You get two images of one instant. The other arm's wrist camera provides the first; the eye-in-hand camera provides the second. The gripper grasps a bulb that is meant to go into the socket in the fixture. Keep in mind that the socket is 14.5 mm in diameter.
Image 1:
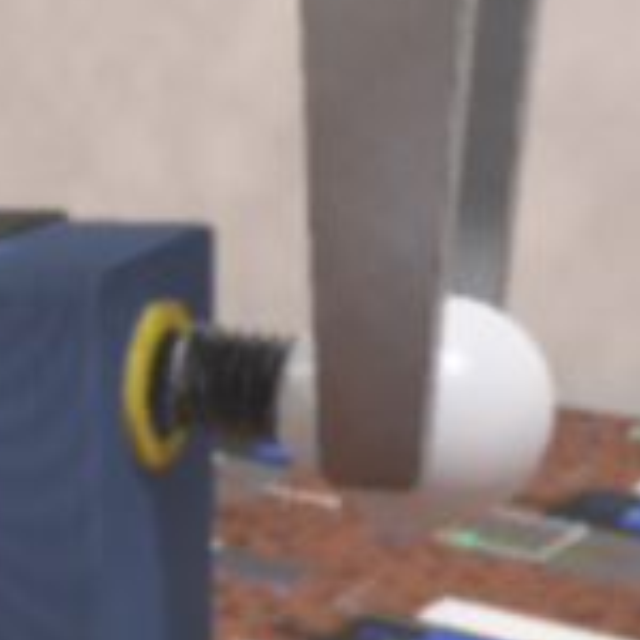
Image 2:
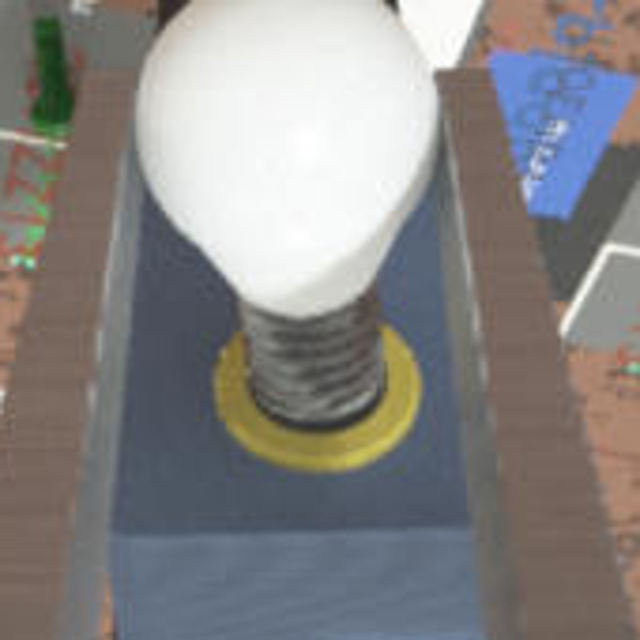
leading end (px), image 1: (183, 376)
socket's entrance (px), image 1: (167, 385)
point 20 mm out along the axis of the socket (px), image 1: (324, 397)
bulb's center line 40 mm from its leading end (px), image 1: (513, 427)
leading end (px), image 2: (316, 373)
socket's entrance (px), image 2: (316, 376)
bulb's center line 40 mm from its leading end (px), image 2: (275, 28)
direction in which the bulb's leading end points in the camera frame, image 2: [0.12, 0.87, 0.48]
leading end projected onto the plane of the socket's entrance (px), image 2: (317, 386)
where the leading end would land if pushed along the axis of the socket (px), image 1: (167, 375)
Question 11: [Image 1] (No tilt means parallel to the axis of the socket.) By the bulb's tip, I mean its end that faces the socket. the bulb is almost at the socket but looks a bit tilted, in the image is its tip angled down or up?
its tip is angled up.
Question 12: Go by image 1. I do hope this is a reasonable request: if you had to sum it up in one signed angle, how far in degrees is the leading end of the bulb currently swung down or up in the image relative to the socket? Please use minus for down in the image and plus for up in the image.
+5°
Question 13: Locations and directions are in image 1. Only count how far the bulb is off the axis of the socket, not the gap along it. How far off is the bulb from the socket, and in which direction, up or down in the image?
1 mm up
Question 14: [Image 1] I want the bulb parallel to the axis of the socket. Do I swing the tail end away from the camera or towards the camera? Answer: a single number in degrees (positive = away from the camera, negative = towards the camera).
-6
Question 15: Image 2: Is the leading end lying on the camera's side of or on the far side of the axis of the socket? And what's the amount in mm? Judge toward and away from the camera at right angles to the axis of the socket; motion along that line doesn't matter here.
camera's side, 1 mm
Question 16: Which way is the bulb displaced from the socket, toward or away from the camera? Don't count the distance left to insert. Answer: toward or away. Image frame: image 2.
toward
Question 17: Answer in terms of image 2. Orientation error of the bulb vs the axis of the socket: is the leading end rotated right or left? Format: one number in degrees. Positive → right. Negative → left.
4
